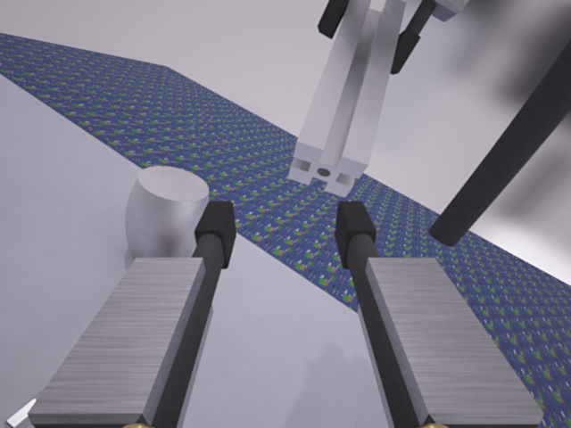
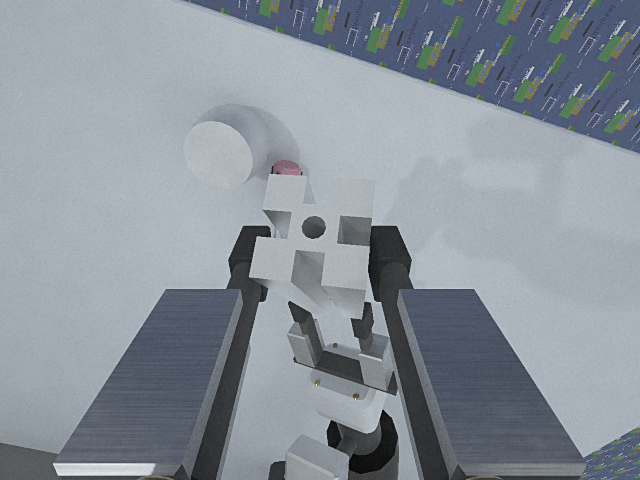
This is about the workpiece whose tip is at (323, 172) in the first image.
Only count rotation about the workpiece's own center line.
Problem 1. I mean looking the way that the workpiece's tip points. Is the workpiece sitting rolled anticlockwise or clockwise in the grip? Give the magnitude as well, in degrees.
7° clockwise

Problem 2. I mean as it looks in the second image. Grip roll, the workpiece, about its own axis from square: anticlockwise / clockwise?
Clockwise

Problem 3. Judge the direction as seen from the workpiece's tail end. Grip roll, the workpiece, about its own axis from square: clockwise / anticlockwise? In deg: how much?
7° clockwise

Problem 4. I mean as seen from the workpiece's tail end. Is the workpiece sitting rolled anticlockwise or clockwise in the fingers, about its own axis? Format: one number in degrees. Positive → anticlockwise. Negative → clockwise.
-7
